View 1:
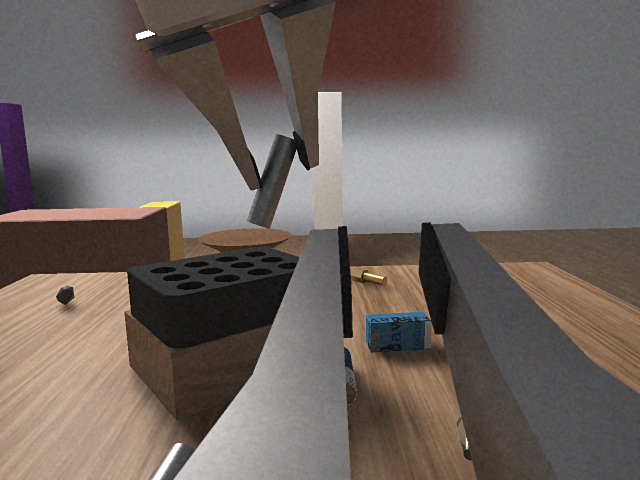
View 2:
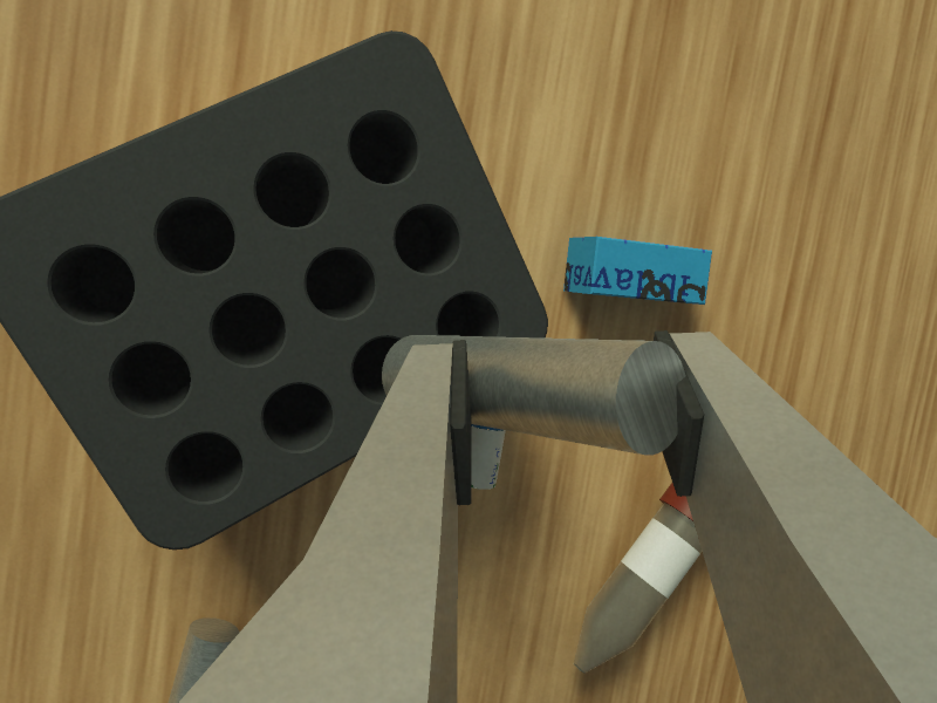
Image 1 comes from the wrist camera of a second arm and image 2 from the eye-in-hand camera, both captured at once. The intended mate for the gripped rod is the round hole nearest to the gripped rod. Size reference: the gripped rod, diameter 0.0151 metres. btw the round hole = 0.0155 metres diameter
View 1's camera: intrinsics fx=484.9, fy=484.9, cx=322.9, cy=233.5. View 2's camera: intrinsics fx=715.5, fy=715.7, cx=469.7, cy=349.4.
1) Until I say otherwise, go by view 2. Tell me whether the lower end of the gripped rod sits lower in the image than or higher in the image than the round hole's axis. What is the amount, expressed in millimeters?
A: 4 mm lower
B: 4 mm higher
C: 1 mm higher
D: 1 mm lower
B
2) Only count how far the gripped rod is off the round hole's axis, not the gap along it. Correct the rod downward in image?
Yes
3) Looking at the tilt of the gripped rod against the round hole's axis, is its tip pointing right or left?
left
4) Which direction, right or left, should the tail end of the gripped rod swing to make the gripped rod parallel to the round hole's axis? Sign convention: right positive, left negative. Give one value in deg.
-21
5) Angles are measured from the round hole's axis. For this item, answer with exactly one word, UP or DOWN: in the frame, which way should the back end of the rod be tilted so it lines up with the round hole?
DOWN
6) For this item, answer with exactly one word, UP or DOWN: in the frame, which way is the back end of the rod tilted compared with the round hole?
UP
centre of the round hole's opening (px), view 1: (260, 271)
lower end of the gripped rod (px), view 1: (258, 224)
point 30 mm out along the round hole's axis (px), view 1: (258, 224)
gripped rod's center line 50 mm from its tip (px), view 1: (284, 148)
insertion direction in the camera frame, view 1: [0.02, 0.98, 0.19]
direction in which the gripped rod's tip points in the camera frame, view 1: [-0.32, 0.95, 0.03]
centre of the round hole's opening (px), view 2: (386, 370)
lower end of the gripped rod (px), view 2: (415, 373)
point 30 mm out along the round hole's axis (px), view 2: (415, 394)
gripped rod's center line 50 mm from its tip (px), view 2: (617, 394)
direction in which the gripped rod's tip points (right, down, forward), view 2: [-0.62, -0.03, 0.78]
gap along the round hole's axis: 29 mm
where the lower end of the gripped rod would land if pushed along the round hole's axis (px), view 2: (387, 354)
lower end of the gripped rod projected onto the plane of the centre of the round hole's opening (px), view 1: (260, 270)
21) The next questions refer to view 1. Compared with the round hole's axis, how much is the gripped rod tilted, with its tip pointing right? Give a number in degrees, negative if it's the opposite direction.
-21
